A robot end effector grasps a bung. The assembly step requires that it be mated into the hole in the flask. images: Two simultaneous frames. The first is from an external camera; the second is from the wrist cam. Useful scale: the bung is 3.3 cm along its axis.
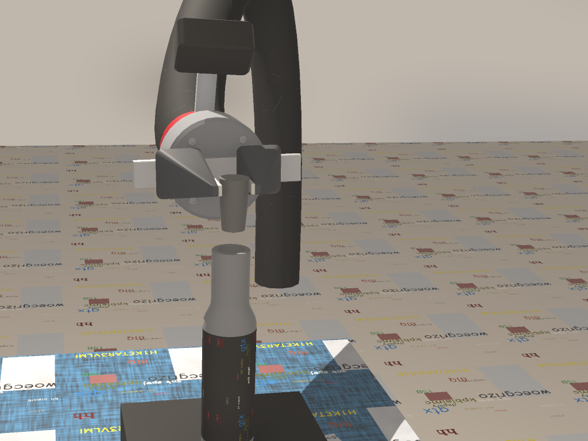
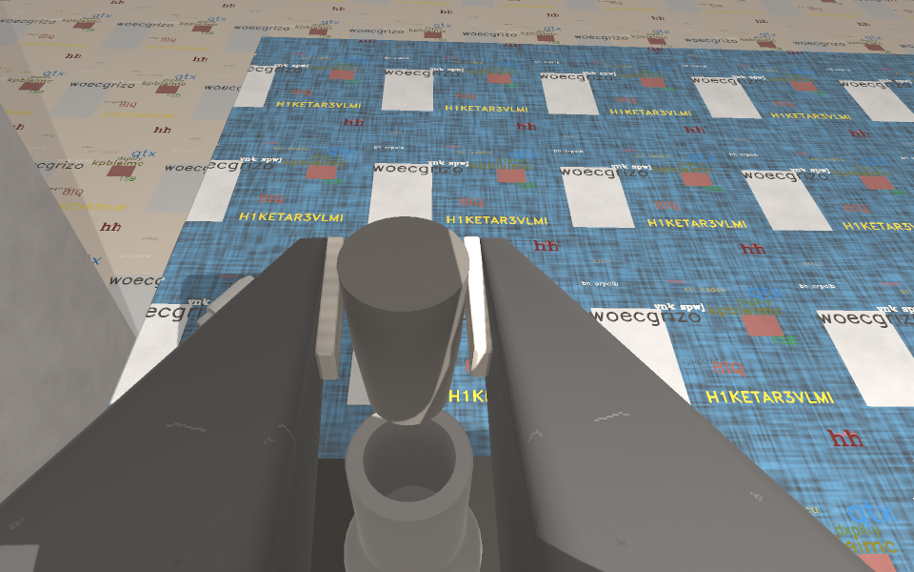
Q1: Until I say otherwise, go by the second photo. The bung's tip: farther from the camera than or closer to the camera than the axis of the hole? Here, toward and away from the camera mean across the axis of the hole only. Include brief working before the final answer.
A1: The second photo: tip at [408, 388], hole at [409, 456]
The first photo: tip at [233, 229], hole at [231, 249]
Let g be the gap along the axis, d the offset away from the second photo's camera, and s the offset to the right in the second photo
s ≈ 0.3 mm
In the second photo it looks 11.7 mm out along the axis: 0.45 g + 0.89 d = 11.7
In the first photo it looks 12.5 mm out along the axis: 0.96 g - 0.29 d - 0.07 s = 12.5
Solving: g = 14.8 mm, d = 5.7 mm
Answer: Farther
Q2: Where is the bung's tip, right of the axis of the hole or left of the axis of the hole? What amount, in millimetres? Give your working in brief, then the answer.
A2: Tip at [408, 388], hole at [409, 456]
Gap along the axis ≈ 14.8 mm
Pushed straight in, it lands at [410, 429]
Its miss has a component of 1.6 px right
Scale that way ≈ 5.14 px/mm
Offset = 1.6 / 5.14 = 0.3 mm
Answer: Right, 0.3 mm
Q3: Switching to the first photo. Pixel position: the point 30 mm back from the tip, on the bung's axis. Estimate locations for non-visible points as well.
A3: [234, 182]
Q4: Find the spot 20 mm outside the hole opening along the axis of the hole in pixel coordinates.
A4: [231, 218]
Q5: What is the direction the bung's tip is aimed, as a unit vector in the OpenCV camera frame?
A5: [-0.04, 0.96, 0.26]
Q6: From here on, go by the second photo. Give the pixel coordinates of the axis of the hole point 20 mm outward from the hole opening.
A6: [407, 401]
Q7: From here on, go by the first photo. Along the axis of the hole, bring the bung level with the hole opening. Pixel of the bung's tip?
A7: [232, 251]
